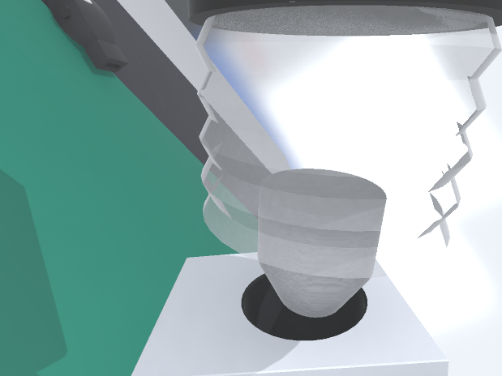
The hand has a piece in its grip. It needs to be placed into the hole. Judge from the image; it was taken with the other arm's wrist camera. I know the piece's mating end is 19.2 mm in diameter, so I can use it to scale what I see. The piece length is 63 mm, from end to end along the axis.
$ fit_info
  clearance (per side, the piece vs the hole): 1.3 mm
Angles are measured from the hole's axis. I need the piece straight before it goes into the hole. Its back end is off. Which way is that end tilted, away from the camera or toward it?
Toward the camera.

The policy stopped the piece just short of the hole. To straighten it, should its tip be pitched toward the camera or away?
Its tip should be pitched toward the camera.

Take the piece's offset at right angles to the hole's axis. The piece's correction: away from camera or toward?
Away from the camera.
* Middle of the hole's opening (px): (302, 296)
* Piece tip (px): (310, 294)
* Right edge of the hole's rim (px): (363, 295)
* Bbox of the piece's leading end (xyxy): [279, 274, 342, 317]
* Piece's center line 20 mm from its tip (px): (320, 190)
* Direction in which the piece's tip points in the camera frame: [-0.02, 0.93, 0.37]
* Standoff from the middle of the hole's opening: 1.4 mm
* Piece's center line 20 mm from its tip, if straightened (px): (304, 186)
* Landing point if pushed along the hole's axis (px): (310, 300)
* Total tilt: 9°
